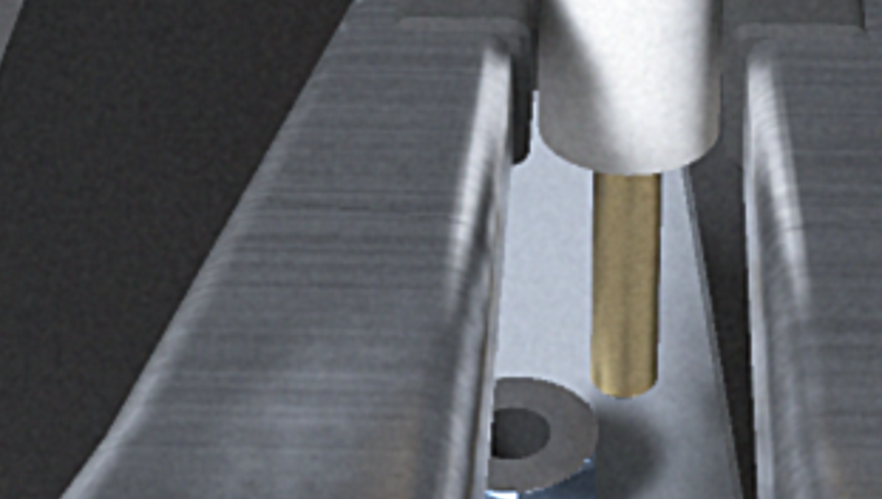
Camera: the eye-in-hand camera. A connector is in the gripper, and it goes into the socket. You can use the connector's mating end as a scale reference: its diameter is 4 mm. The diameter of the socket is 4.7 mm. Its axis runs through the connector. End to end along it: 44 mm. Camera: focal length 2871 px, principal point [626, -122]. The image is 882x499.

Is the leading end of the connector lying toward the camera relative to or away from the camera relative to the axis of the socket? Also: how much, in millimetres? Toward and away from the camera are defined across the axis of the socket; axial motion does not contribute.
away, 0.4 mm

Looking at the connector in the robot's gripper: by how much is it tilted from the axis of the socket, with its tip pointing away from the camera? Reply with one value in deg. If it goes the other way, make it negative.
-3

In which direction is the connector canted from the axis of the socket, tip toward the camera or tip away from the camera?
toward

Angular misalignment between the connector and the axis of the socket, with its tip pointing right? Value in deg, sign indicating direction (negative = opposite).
-2

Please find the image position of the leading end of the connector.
[623, 384]

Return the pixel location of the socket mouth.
[511, 433]

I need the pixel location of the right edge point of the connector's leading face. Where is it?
[647, 383]

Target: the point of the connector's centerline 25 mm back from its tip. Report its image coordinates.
[630, 17]

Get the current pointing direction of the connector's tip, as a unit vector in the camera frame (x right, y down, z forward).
[-0.01, 0.89, 0.46]

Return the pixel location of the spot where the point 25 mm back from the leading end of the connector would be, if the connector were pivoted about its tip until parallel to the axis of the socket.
[615, 30]

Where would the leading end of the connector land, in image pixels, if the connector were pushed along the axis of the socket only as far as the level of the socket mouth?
[624, 424]
